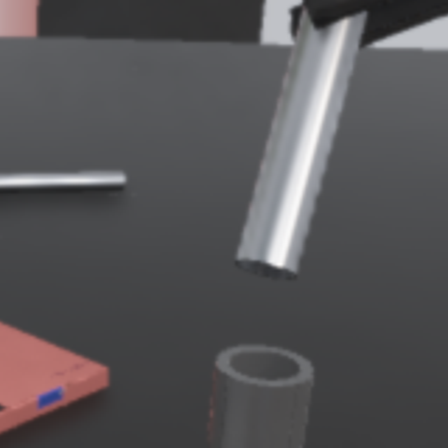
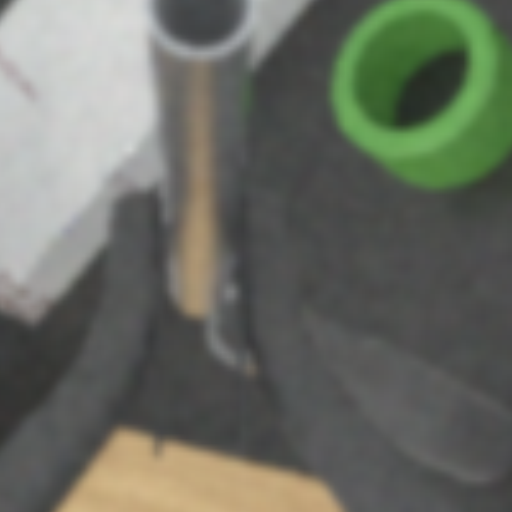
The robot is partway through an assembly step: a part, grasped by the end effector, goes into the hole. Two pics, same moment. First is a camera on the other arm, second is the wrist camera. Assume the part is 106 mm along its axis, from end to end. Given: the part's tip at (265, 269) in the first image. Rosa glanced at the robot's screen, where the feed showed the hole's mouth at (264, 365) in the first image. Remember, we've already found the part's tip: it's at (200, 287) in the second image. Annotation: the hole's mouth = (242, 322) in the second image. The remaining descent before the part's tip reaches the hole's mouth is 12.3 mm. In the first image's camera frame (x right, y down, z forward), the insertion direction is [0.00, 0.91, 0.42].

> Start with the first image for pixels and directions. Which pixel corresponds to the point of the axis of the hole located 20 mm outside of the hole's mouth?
(283, 212)
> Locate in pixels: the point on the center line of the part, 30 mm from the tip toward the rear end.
(327, 40)
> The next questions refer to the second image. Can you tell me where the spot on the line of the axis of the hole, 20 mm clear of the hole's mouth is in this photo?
(162, 281)
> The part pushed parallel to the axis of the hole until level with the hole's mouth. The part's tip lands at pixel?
(248, 312)
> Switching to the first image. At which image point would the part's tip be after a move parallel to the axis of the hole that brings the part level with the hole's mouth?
(254, 360)
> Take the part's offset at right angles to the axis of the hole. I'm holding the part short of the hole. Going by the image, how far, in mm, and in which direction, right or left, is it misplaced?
1.3 mm, left
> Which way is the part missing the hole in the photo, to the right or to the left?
It's missing it to the left.
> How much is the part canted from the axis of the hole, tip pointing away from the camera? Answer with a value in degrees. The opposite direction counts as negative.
-33
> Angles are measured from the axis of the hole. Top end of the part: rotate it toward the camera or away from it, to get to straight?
Toward
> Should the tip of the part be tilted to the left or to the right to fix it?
The tip should be tilted to the right.
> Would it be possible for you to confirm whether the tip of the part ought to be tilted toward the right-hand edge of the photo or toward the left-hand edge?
It ought to be tilted toward the right-hand edge.
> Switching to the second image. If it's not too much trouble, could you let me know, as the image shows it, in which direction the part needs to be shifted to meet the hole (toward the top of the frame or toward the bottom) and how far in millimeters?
Toward the bottom of the frame, 1.5 mm
